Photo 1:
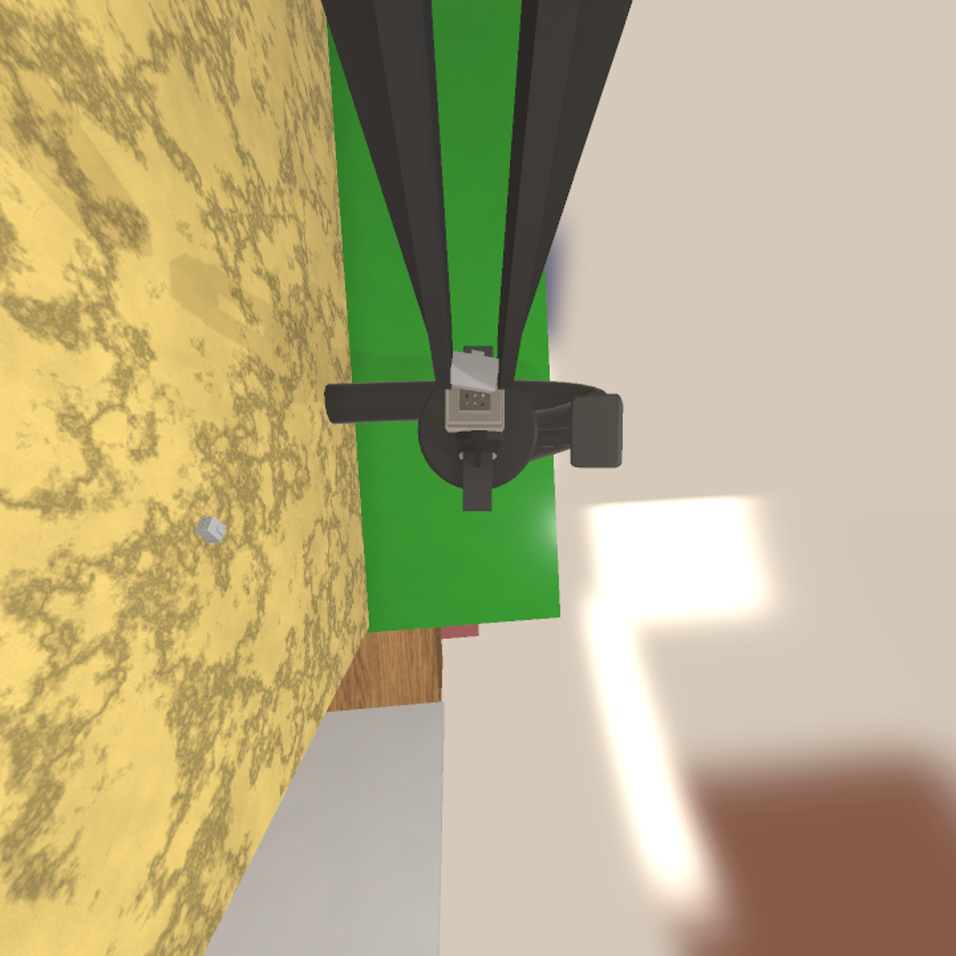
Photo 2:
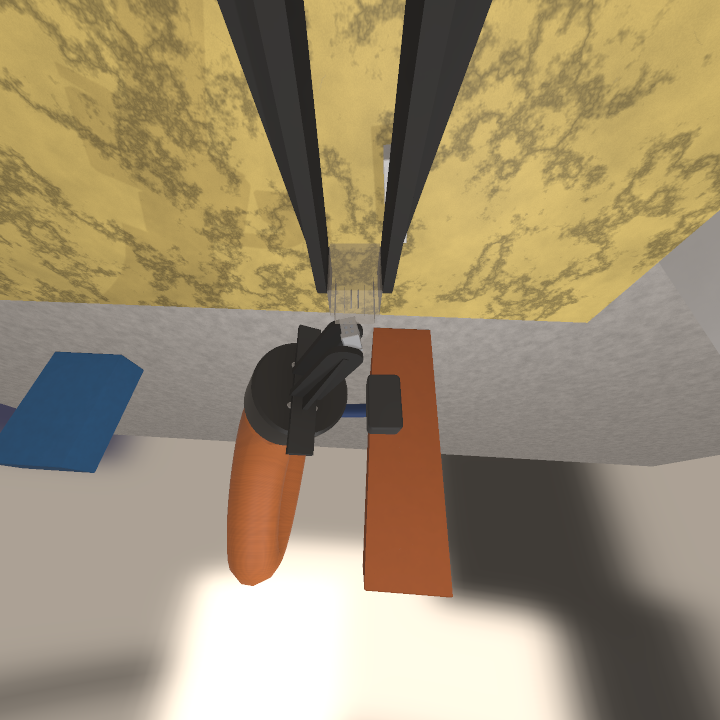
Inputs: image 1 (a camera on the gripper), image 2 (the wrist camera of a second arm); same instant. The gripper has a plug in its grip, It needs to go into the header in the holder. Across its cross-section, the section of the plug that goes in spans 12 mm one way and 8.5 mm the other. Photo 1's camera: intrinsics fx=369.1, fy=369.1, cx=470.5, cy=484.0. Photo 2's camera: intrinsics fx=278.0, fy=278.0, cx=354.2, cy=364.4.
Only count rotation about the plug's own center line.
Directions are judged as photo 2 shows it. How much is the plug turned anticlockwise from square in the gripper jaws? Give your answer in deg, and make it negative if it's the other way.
9

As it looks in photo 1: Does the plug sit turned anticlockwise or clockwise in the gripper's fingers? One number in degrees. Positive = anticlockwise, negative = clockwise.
-9

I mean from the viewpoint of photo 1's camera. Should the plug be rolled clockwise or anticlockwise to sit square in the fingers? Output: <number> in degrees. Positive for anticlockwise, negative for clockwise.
9
